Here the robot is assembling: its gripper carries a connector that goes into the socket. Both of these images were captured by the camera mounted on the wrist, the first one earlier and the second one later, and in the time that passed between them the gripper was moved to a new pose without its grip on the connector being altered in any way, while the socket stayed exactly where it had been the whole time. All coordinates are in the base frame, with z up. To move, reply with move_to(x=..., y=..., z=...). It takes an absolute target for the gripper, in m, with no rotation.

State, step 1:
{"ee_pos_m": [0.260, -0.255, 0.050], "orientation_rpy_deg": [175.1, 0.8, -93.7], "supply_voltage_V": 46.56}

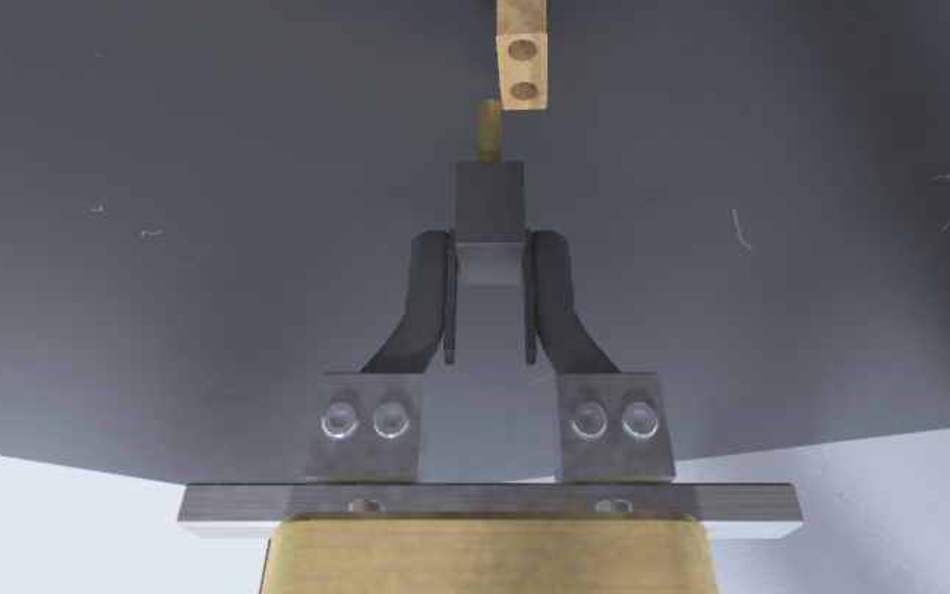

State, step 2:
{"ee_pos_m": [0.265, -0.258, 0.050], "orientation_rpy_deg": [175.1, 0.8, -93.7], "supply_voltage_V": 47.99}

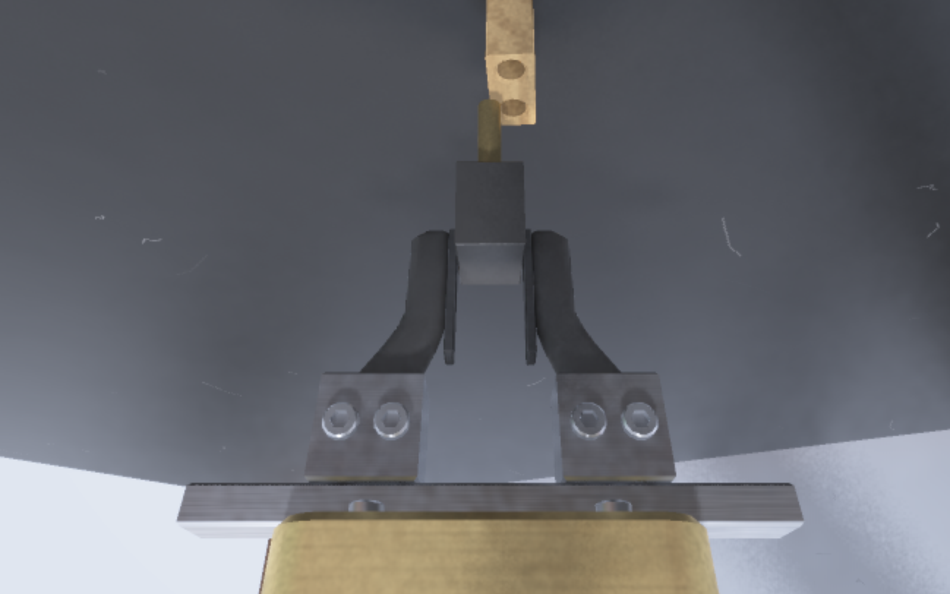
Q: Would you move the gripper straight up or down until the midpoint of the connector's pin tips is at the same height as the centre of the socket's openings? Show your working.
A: Now at [0.265, -0.258, 0.050]
Move by [0.000, 0.000, -0.004]
x: 0.265 + 0.000 = 0.265
y: -0.258 + 0.000 = -0.258
z: 0.050 - 0.004 = 0.046
So: move_to(x=0.265, y=-0.258, z=0.046)
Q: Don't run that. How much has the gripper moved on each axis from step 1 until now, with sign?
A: [0.005, -0.003, 0.000]
